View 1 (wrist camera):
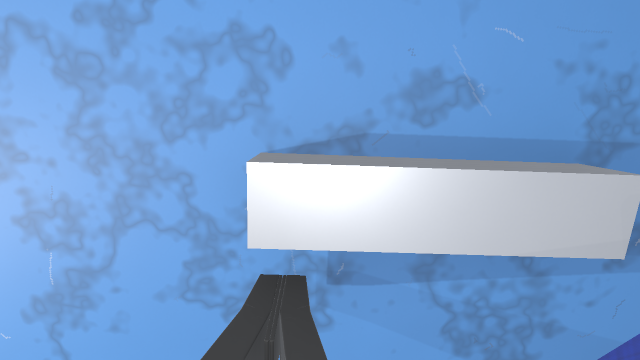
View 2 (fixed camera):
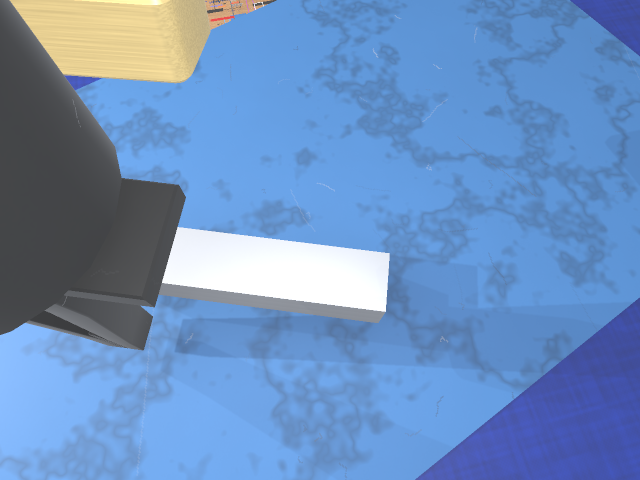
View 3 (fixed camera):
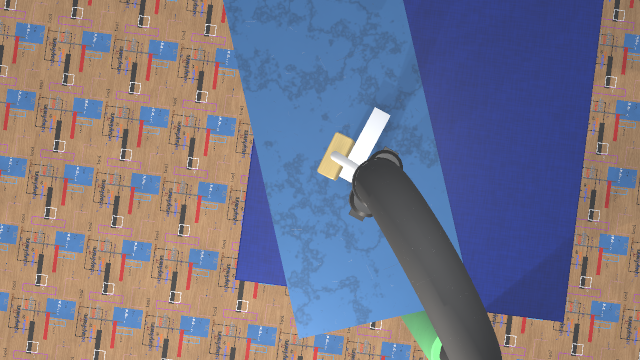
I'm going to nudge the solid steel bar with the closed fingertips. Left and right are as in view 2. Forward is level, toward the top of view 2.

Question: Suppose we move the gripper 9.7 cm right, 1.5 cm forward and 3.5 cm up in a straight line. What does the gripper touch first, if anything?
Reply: Nothing
